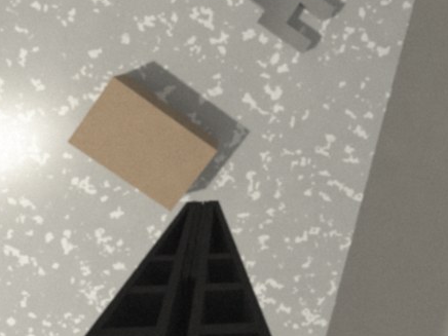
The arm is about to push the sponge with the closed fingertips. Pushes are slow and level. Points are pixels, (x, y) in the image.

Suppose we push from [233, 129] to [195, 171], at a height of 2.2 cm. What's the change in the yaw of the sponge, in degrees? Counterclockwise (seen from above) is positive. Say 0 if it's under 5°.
-24
